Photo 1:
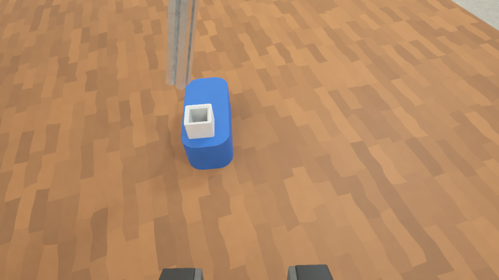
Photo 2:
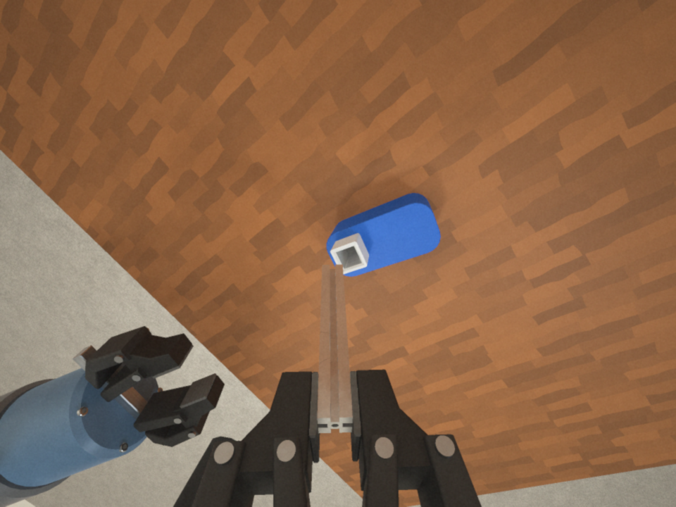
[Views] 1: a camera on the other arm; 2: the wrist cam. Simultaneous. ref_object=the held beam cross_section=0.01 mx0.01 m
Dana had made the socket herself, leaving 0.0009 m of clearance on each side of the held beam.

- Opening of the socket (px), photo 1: [197, 113]
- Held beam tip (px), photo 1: [178, 82]
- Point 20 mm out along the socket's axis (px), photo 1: [191, 90]
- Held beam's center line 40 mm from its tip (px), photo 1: [183, 12]
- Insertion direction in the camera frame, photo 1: [0.05, 0.62, 0.78]
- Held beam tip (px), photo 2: [332, 272]
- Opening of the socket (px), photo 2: [348, 258]
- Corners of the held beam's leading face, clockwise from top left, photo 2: [322, 264], [342, 264], [342, 279], [322, 280]
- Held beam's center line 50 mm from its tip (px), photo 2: [334, 365]
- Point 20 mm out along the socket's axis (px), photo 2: [342, 274]
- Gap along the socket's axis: 27 mm
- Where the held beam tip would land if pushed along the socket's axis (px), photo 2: [342, 250]
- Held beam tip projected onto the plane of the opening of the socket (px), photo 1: [188, 116]
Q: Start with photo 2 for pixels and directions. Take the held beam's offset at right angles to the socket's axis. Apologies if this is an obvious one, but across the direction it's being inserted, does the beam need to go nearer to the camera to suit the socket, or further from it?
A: further
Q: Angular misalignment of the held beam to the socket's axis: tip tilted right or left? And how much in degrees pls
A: Left, 15 deg
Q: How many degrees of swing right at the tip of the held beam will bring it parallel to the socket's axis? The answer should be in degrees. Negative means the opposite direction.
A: +15
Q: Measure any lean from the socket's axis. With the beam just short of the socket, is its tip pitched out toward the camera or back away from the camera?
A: Out toward the camera
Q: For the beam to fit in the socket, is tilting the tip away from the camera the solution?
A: Yes
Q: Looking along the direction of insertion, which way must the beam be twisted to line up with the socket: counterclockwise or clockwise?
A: counterclockwise
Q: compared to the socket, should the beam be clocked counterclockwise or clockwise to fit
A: counterclockwise
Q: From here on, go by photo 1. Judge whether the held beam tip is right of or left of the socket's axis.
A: Left
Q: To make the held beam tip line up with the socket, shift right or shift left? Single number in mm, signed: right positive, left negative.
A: +6
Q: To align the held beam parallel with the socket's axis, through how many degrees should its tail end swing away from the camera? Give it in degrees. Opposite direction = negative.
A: -2
